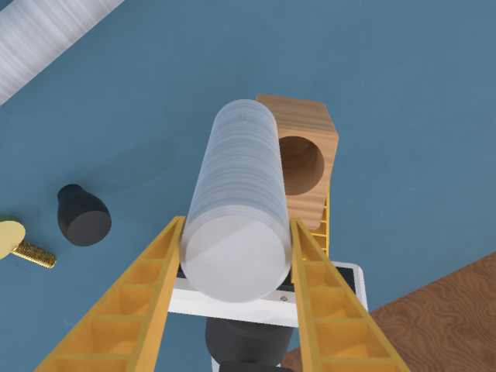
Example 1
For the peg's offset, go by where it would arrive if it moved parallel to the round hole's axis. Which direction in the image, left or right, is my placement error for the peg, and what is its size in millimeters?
Left, 22.2 mm
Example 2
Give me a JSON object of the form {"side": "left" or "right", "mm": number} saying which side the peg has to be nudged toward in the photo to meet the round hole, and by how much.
{"side": "right", "mm": 22.2}
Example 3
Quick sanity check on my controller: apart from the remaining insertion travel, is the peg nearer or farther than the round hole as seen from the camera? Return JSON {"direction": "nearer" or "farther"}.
{"direction": "nearer"}
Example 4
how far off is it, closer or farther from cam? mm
closer, 23.6 mm
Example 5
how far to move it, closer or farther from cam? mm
farther, 23.6 mm
